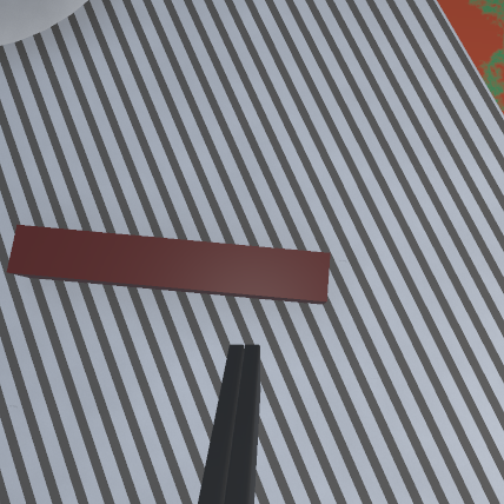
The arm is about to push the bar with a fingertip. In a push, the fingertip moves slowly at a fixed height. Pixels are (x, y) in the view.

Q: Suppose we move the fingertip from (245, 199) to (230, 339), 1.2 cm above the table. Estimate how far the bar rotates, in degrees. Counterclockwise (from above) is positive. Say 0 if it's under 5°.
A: -38

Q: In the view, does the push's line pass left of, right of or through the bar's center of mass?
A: Right of it

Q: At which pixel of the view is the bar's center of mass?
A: (174, 265)

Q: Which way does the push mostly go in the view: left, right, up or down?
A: down
